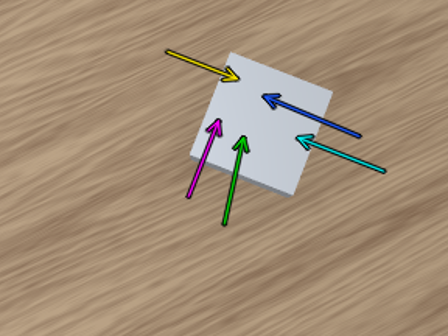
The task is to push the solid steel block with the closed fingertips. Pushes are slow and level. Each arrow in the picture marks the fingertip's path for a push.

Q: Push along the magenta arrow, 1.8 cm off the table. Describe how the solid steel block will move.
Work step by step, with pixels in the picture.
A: The push goes from [188, 196] to [218, 121].
In the picture, it goes mostly up.
The center of mass is at [259, 126].
The push's line passes left of the center of mass.
Pushing up, left of the center of mass, turns it clockwise.
Answer: It slides, and turns clockwise by about 35° (seen from above).
